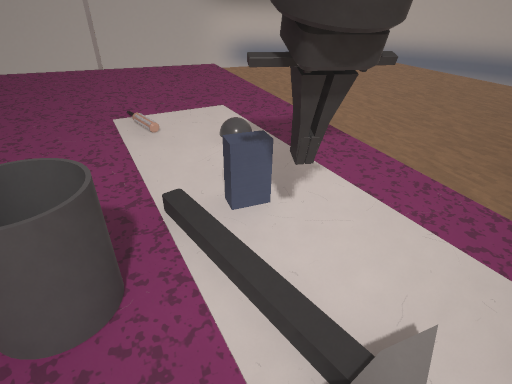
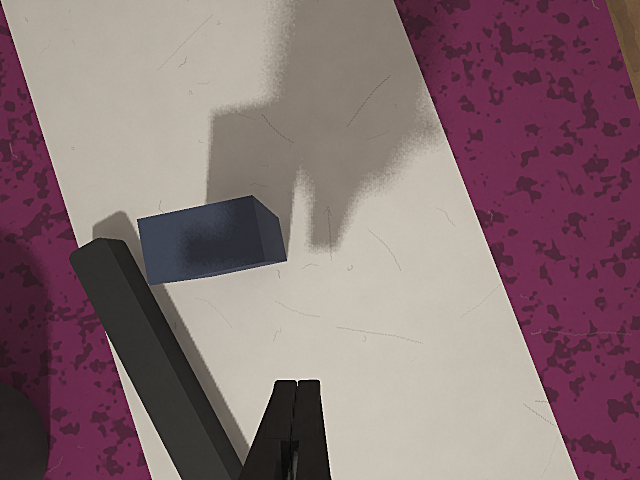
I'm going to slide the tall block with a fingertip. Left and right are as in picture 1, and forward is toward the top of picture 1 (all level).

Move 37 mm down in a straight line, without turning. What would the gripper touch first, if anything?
Nothing
